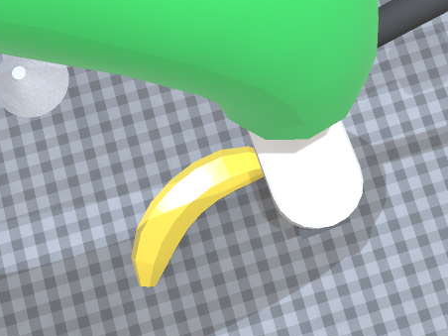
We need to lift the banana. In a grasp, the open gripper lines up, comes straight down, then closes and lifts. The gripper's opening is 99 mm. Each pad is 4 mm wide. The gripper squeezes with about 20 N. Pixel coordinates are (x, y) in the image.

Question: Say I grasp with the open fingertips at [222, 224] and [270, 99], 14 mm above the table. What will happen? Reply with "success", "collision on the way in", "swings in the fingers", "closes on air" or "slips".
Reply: slips
